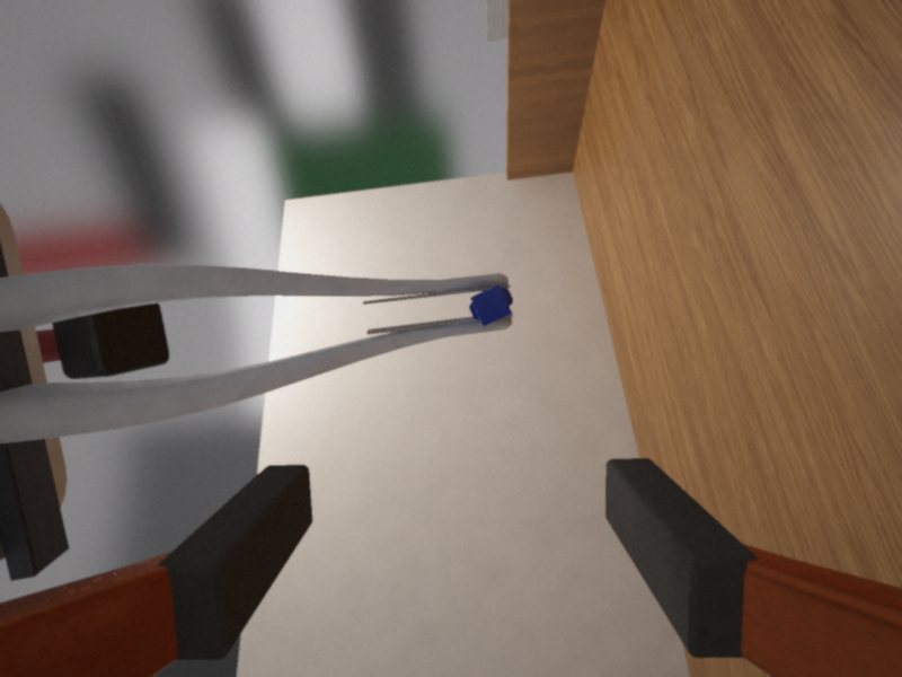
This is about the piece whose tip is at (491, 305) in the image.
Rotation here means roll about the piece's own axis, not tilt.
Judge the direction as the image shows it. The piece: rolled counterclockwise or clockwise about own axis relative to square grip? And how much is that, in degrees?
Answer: 19 degrees counterclockwise
